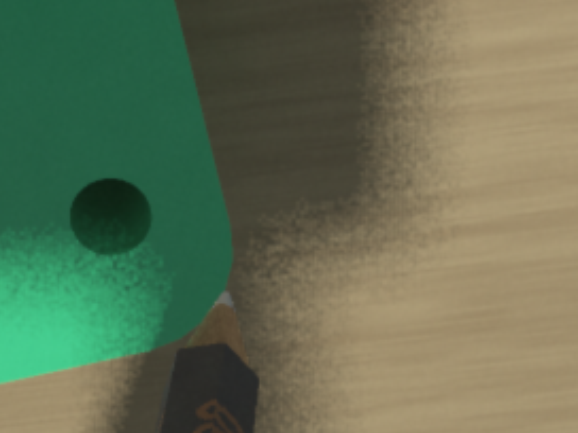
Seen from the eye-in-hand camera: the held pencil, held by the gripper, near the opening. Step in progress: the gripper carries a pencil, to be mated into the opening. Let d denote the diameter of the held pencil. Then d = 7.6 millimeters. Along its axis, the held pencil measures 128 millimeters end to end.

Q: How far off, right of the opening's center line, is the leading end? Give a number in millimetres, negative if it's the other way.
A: 8.7
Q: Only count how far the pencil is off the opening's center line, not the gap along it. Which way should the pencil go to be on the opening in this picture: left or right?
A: left
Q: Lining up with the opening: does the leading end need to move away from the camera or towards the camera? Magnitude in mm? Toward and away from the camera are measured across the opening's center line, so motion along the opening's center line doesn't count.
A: 5.9 mm away
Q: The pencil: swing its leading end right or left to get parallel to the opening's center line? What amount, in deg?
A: 11° left
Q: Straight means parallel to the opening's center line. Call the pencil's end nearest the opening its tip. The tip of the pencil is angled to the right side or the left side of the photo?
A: It is angled to the right side.
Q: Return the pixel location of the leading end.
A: (225, 295)
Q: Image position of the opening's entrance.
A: (110, 216)
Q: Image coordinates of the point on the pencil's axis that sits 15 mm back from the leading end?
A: (213, 371)
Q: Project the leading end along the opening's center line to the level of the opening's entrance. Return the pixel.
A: (178, 146)
